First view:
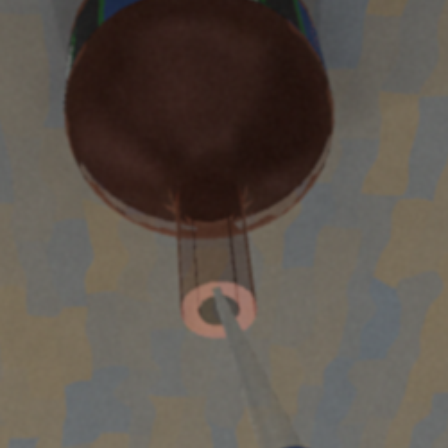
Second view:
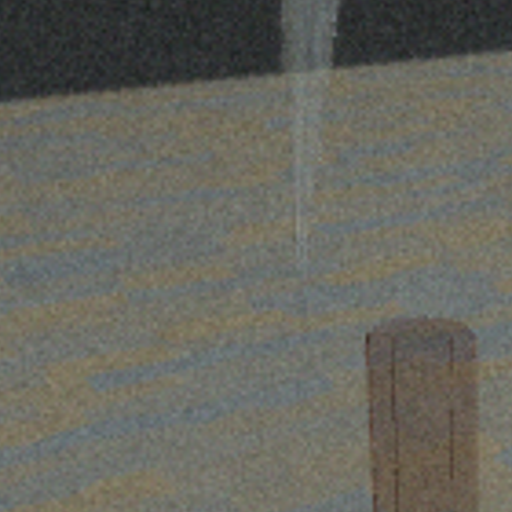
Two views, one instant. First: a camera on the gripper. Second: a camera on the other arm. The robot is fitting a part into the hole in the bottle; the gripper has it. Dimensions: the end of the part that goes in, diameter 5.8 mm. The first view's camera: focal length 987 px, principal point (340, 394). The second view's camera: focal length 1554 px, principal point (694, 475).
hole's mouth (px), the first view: (219, 310)
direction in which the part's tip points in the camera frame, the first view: [-0.37, -0.83, 0.41]
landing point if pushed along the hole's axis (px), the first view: (211, 239)

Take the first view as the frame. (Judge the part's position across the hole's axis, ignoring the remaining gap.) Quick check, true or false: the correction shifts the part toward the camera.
False

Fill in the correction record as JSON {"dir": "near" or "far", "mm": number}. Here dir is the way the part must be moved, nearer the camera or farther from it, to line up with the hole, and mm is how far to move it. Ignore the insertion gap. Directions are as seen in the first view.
{"dir": "far", "mm": 14.7}
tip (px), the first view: (216, 289)

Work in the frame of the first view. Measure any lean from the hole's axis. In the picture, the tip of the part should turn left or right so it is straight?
right

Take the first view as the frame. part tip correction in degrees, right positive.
14

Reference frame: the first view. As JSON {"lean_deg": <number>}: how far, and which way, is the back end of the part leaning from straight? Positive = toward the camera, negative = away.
{"lean_deg": -15}

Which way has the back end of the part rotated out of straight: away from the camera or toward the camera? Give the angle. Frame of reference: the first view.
Away from the camera, 15°
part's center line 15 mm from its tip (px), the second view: (305, 123)
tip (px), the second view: (300, 270)
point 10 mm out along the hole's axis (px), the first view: (222, 353)
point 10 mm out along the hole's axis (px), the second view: (419, 255)
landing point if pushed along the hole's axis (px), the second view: (306, 370)
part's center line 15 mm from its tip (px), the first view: (250, 374)
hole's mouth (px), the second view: (421, 338)
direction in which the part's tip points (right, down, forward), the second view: [-0.07, 0.99, 0.14]

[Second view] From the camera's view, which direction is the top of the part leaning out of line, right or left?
Right

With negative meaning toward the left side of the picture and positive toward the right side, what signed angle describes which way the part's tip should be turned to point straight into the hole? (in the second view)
+5°
